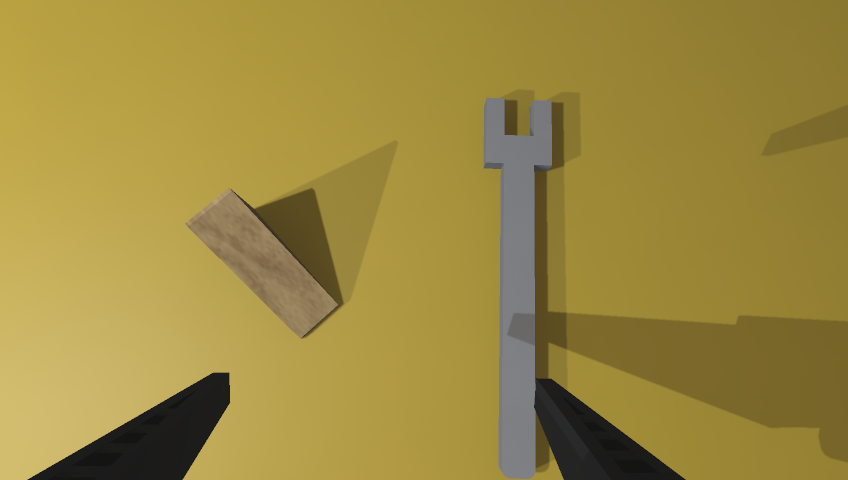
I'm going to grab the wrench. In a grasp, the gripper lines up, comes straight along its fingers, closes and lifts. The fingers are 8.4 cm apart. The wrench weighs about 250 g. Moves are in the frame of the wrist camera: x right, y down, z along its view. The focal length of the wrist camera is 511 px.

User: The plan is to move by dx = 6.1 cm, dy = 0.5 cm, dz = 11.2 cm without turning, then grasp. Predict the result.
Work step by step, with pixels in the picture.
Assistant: Open fingertips: [441, 331] and [609, 334]
Their height above the table: 0.7 cm
Way in: clear.
The fingers overlap it by 0.4 cm from their tips.
Width at the pads: 1.5 cm
Once gripped, the pads press on it head-on.
Weight: about 250 g
Center of mass: [517, 259]
The pads can hold that.
Answer: It's held firmly, and lifts cleanly.
